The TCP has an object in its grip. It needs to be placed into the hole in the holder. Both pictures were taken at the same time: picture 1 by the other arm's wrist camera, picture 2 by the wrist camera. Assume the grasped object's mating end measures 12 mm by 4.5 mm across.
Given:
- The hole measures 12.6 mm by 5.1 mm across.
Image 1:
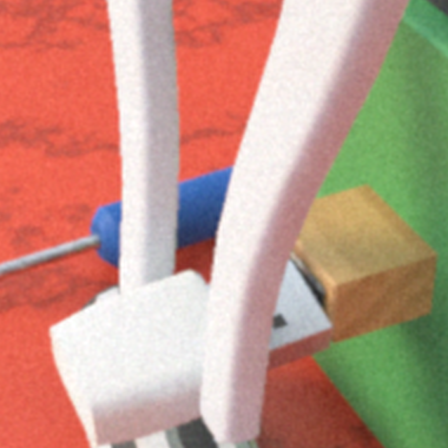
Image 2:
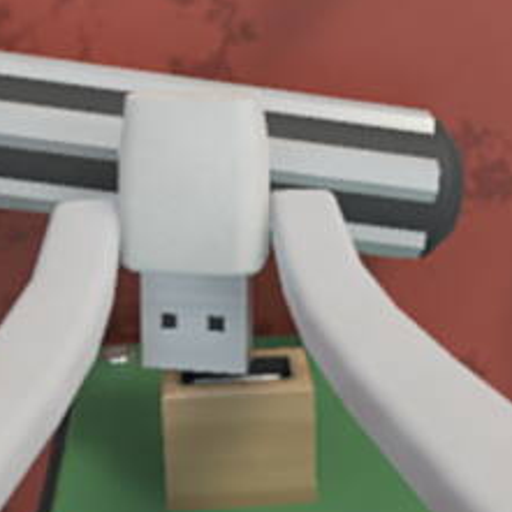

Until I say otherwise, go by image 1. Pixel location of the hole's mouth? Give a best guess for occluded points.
(299, 277)
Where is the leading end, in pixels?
(310, 301)
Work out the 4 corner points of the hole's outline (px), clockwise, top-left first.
(276, 233), (325, 289), (323, 322), (275, 265)
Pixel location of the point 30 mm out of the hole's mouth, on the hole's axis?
(73, 344)
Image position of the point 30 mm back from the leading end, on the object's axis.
(80, 385)
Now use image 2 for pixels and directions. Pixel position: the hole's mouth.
(235, 369)
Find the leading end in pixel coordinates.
(197, 363)
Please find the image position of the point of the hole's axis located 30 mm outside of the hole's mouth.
(227, 114)
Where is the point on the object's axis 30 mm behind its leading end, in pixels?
(194, 102)
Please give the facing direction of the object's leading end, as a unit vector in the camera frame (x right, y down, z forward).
[0.01, 1.00, 0.08]
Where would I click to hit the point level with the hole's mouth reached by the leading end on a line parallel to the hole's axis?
(197, 370)
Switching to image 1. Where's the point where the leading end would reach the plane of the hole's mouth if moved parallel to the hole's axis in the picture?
(316, 299)
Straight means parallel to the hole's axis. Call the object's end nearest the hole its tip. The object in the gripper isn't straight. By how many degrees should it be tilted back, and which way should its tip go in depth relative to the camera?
5.0°, tip away from the camera
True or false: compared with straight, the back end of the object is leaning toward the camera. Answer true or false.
false
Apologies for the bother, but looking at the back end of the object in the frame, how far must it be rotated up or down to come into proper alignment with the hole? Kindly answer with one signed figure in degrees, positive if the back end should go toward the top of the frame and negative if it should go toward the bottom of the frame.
+3.0°
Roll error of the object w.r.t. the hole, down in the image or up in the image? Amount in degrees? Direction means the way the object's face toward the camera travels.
Down, 12.8 deg
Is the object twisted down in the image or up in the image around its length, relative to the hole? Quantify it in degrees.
Down, 12.8 deg
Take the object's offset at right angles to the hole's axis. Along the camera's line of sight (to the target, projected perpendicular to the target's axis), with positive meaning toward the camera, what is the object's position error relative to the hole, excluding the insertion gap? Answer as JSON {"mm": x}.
{"mm": 3.0}
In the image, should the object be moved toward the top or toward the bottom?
Top
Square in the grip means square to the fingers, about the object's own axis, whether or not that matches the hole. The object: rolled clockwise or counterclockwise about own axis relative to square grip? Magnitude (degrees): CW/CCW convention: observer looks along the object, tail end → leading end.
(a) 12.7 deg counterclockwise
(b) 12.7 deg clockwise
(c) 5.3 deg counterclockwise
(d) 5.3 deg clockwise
b
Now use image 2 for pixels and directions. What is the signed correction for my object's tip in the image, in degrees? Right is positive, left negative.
1.5°
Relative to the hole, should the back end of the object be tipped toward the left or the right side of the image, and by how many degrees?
Toward the left side, 1.5 degrees
